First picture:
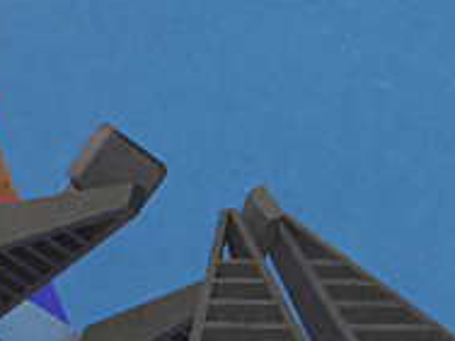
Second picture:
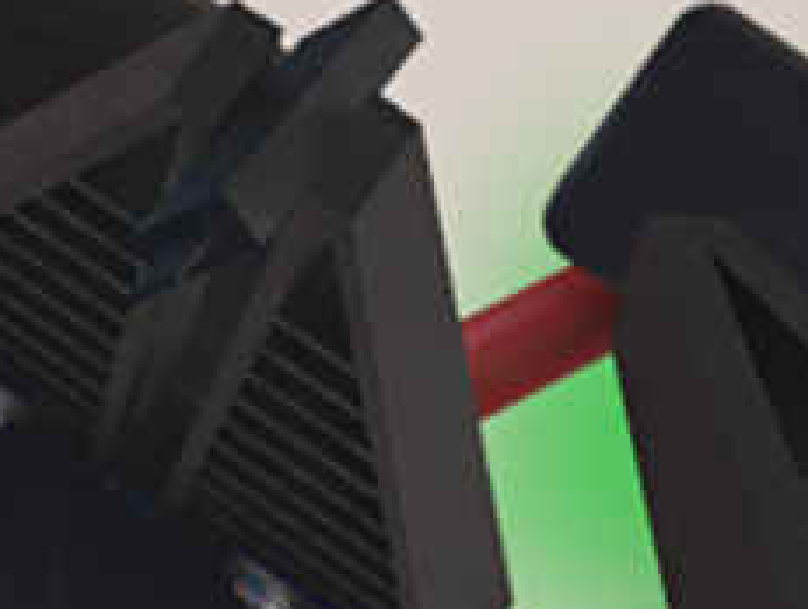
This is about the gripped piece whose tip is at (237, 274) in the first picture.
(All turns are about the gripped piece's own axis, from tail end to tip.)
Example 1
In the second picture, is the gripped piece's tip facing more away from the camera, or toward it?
toward
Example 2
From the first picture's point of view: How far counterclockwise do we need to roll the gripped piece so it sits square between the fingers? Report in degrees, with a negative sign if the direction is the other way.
-25
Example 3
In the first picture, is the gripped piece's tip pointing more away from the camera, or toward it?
away
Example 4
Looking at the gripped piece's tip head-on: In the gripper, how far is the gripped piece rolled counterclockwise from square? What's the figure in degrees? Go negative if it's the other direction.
-25
